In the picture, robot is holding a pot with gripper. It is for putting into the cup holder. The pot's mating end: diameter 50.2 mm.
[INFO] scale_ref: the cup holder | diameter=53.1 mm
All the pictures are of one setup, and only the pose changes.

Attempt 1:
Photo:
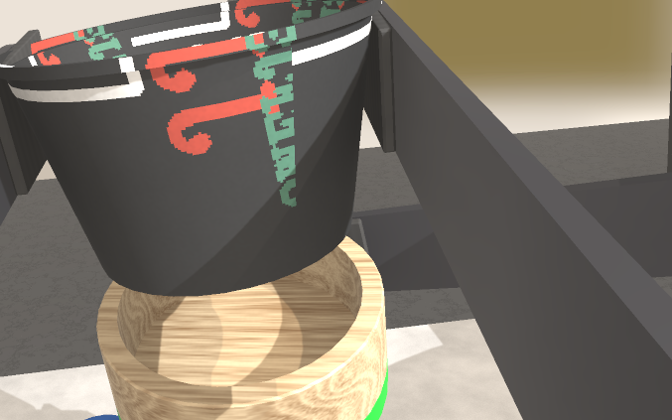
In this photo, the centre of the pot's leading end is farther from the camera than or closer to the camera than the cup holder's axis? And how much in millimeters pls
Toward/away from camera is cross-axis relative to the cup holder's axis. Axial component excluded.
4.1 mm closer

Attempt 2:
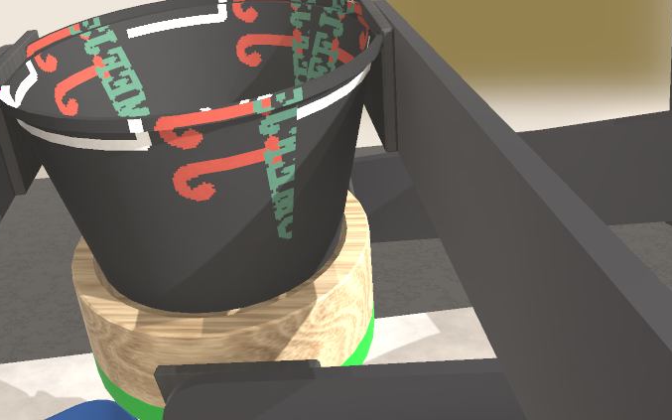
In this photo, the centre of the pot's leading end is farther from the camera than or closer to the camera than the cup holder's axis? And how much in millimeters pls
0.5 mm closer

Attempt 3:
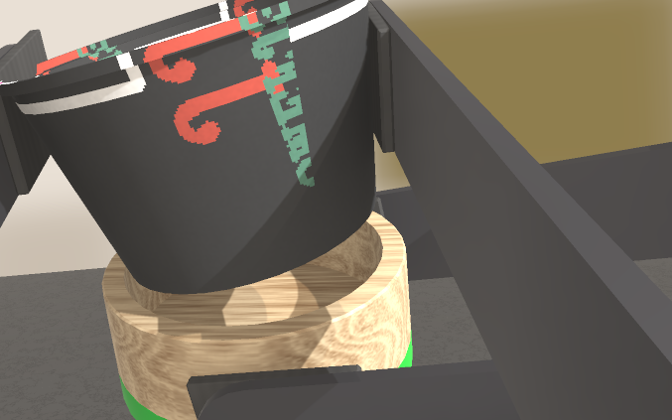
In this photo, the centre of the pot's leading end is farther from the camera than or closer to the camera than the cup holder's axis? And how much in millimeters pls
3.4 mm closer

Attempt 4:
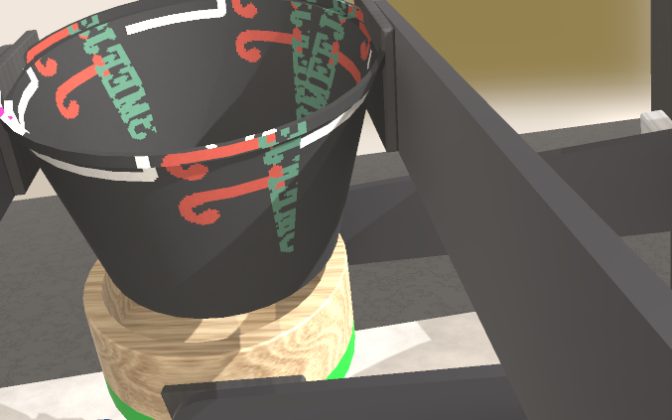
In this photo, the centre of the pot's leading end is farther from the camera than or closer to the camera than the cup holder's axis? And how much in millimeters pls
9.3 mm closer

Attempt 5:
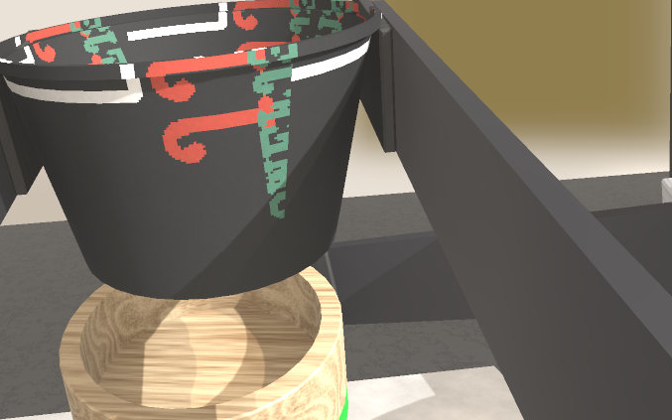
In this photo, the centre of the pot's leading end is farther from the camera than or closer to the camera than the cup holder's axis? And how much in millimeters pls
5.6 mm closer

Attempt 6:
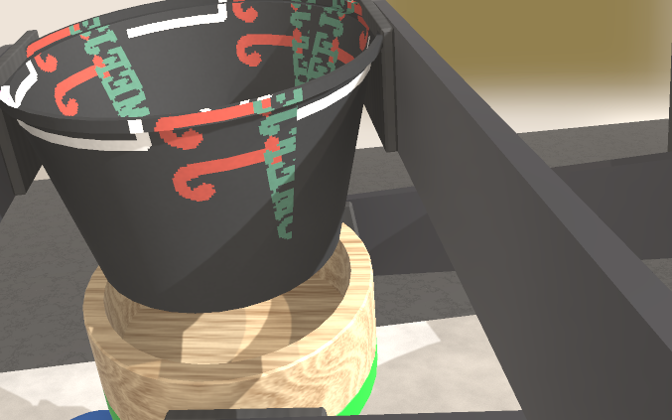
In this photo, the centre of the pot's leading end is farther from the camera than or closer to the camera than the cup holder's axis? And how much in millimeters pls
0.0 mm

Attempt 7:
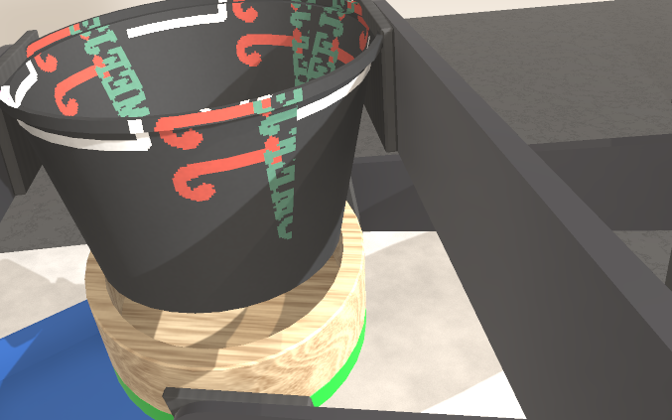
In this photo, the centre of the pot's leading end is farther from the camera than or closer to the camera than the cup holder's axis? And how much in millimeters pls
4.4 mm closer

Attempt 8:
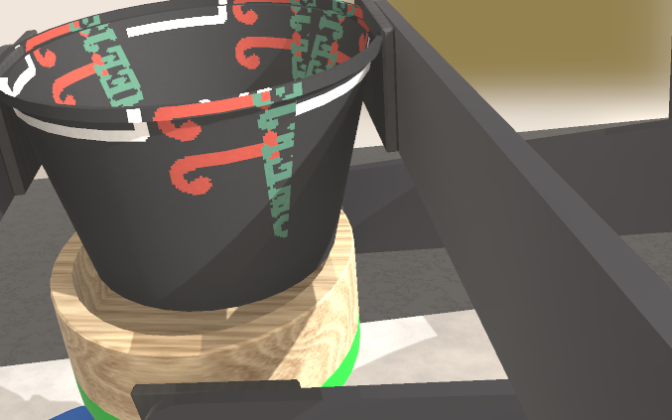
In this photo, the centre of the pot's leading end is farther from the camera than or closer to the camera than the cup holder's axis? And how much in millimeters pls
1.7 mm farther
